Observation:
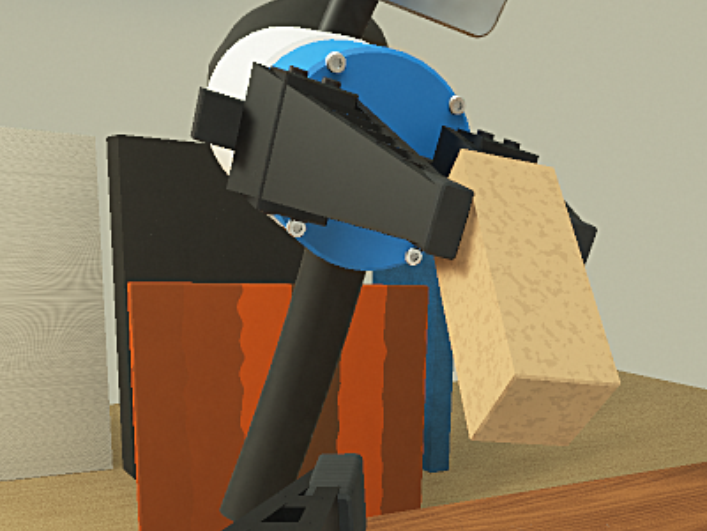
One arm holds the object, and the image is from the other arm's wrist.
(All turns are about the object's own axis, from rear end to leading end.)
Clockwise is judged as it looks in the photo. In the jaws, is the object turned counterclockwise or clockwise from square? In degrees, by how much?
counterclockwise, 7°

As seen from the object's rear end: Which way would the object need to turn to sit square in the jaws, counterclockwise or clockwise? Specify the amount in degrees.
counterclockwise, 7°
